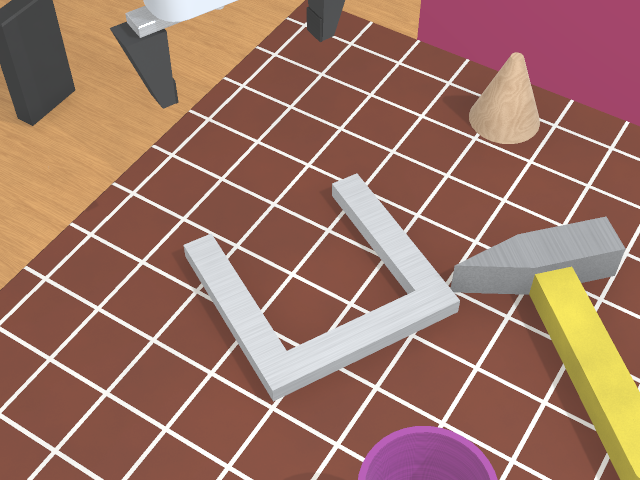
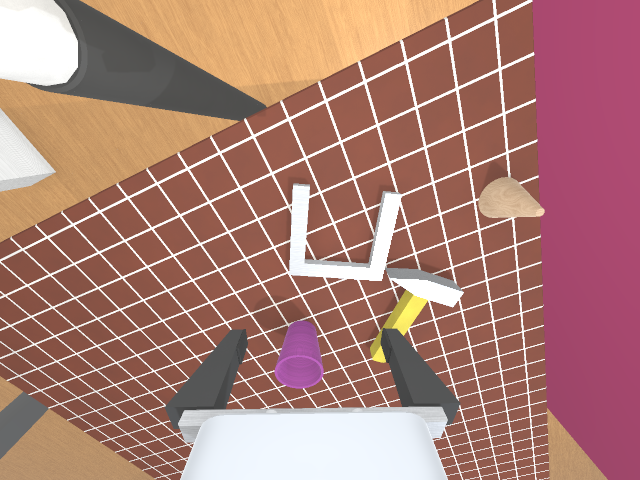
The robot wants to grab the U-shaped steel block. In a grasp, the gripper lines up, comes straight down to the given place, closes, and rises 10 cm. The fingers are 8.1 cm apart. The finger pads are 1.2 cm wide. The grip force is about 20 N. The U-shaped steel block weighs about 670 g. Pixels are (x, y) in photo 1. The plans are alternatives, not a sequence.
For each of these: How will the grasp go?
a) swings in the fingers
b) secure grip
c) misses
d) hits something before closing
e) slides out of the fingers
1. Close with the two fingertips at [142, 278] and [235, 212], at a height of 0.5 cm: e
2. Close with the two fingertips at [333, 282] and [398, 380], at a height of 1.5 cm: c
